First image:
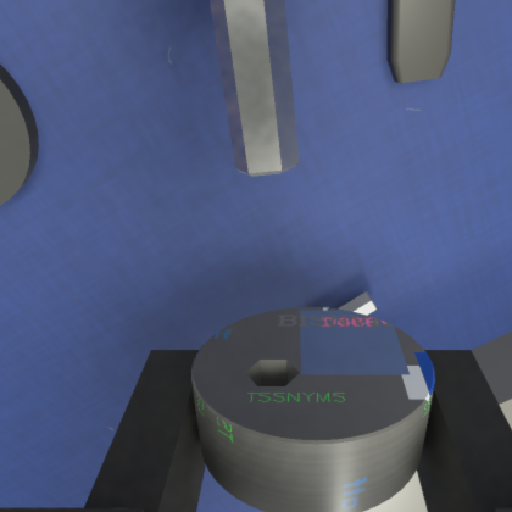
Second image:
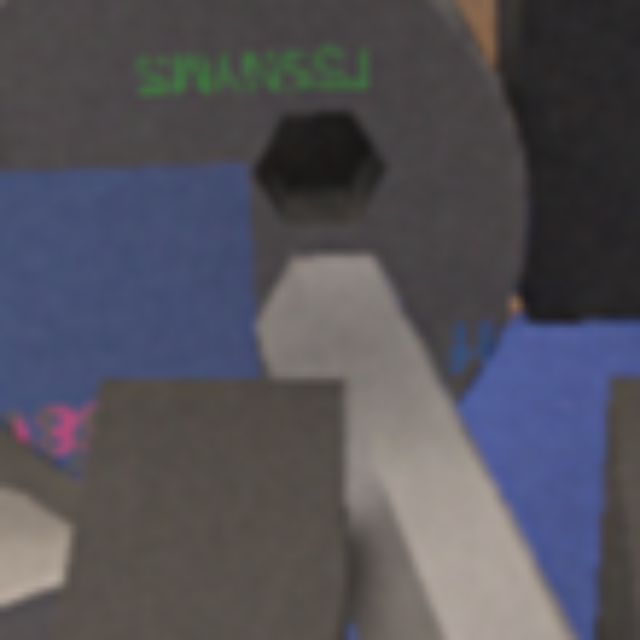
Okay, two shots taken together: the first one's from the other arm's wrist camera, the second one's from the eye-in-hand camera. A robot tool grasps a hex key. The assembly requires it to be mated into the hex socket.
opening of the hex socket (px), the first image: (272, 372)
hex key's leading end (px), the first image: (267, 169)
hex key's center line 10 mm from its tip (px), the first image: (257, 88)
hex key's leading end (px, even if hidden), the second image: (332, 319)
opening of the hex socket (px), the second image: (320, 170)
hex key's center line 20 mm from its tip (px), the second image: (384, 443)
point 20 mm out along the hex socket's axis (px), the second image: (328, 250)
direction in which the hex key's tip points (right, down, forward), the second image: [-0.16, -0.36, 0.92]
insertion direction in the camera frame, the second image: [-0.07, -0.36, 0.93]
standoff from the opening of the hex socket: 34.1 mm
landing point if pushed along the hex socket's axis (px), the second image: (316, 169)
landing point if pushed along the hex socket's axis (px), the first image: (273, 372)
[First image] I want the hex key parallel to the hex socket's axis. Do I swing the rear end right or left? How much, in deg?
right, 5.6°
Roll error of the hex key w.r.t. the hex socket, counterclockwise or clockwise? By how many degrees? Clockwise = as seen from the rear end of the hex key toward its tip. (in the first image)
clockwise, 1.4°
